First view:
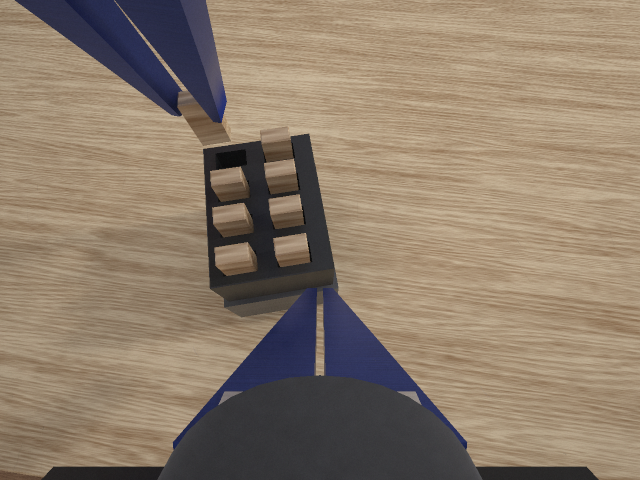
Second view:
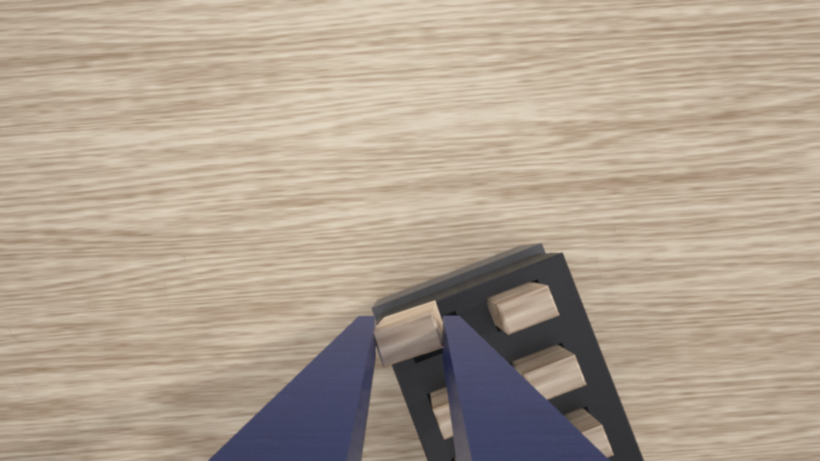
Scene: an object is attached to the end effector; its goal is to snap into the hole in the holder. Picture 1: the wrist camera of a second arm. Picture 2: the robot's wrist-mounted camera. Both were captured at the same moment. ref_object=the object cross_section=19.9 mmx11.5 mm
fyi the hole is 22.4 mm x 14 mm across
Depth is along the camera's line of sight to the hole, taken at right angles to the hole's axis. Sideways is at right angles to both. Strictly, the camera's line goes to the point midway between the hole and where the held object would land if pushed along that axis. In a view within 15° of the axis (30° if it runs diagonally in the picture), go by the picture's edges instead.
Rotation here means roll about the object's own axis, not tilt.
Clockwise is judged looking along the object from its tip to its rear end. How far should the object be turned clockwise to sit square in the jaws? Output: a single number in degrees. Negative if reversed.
-19
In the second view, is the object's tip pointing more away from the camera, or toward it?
Away
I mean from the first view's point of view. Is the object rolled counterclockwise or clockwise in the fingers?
Counterclockwise
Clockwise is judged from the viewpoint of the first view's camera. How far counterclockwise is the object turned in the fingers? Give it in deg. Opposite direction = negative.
+19
